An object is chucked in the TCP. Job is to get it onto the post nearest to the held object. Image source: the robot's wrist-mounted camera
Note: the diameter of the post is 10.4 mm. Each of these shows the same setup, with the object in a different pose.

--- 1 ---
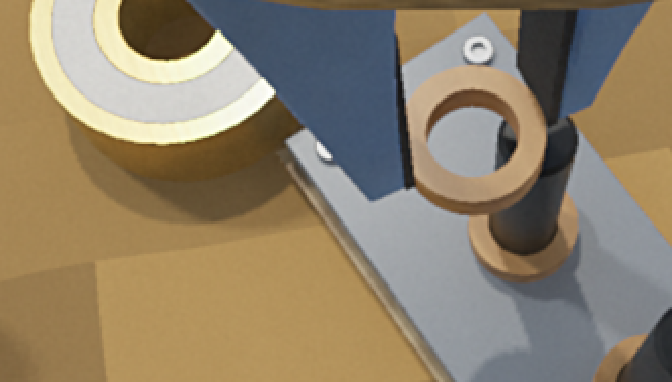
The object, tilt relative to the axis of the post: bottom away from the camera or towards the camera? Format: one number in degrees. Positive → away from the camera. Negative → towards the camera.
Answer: -0.7
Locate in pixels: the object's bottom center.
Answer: [472, 149]
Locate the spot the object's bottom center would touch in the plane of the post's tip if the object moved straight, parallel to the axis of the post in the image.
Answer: [471, 169]
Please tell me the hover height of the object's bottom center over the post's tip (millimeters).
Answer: 7

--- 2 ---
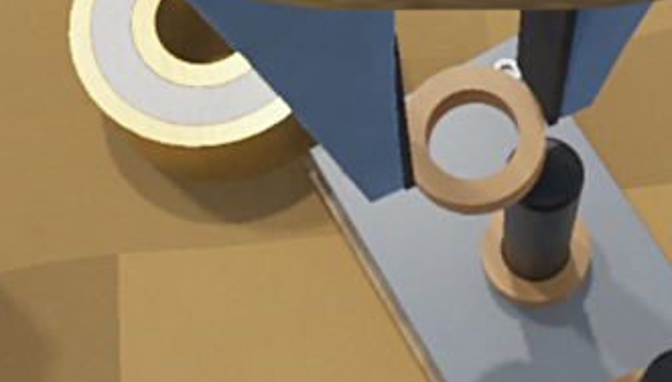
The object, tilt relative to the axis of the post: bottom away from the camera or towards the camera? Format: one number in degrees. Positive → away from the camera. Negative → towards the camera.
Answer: +3.3
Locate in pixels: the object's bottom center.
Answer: [474, 147]
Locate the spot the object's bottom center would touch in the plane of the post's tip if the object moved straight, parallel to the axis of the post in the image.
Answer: [475, 173]
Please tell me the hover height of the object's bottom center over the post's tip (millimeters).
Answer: 10

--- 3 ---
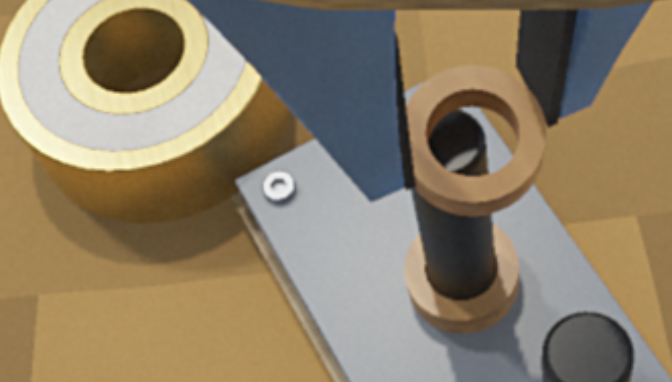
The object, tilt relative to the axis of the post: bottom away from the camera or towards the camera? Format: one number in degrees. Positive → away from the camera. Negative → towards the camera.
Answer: +9.2
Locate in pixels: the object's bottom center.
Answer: [472, 149]
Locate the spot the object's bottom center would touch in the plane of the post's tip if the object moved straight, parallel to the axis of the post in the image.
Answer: [473, 155]
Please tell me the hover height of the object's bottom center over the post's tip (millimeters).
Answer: 1
